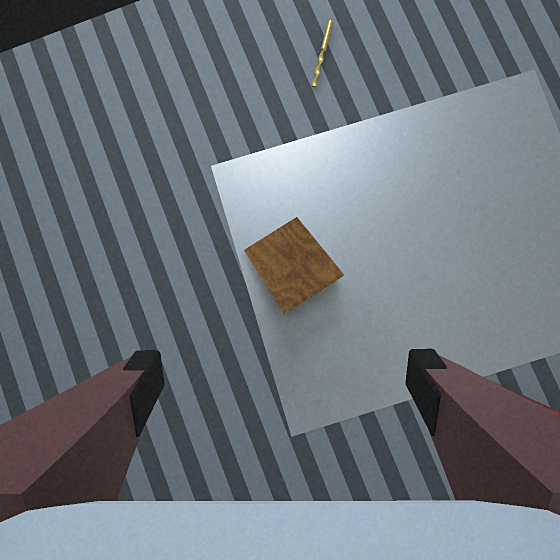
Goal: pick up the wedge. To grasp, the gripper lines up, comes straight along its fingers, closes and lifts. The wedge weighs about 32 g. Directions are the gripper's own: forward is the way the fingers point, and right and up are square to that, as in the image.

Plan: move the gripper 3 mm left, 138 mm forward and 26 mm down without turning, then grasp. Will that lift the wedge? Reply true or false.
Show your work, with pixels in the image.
Open fingertips: (217, 296) and (341, 295)
Their height above the table: 13 mm
Way in: clear.
The fingers overlap it by 24 mm from their tips.
They meet a corner or a slope.
That's too steep for friction to hold.
Answer: false

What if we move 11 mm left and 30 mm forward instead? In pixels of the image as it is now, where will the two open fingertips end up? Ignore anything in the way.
(157, 331) and (360, 330)

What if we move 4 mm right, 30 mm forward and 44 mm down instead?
(198, 412) and (386, 411)

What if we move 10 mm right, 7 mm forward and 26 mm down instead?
(199, 414) and (420, 413)

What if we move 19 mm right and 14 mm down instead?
(215, 399) and (452, 398)
